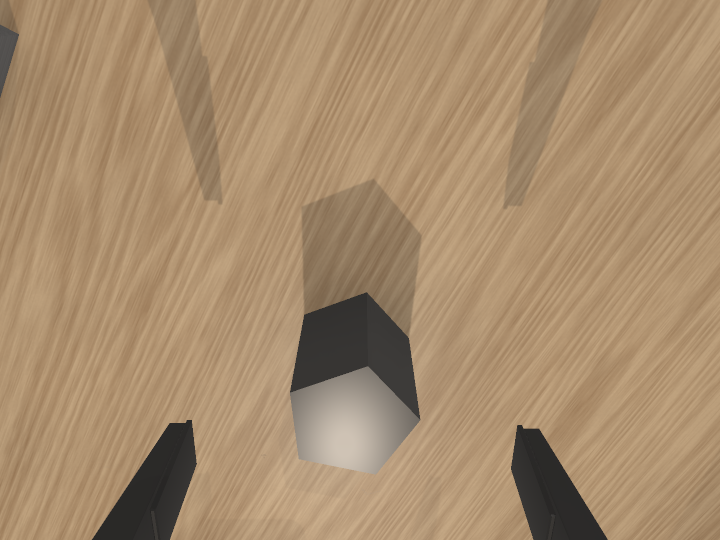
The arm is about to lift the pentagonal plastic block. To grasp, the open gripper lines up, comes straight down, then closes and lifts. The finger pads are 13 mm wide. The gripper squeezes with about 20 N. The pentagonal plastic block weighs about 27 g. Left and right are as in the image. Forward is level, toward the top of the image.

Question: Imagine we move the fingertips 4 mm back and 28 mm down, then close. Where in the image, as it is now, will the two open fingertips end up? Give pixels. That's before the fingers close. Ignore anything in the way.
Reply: [222, 387] and [490, 391]

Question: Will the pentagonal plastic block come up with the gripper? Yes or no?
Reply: Yes

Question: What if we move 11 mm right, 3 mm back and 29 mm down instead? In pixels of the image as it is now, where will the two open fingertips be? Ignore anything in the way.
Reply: [262, 380] and [528, 385]

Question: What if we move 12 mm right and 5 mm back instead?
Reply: [250, 460] and [565, 465]

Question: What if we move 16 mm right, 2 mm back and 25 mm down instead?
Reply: [279, 384] and [551, 388]

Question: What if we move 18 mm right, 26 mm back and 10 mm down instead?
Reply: [284, 495] and [564, 499]
